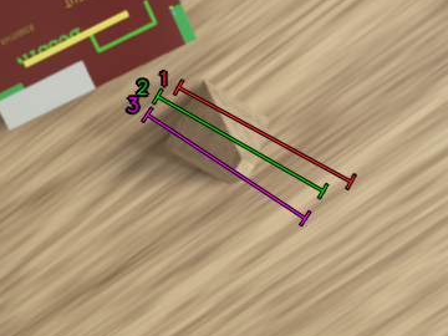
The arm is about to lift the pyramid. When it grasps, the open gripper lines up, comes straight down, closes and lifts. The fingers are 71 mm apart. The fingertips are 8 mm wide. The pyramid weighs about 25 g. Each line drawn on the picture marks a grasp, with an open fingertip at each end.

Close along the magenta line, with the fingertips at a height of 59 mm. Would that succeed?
Yes
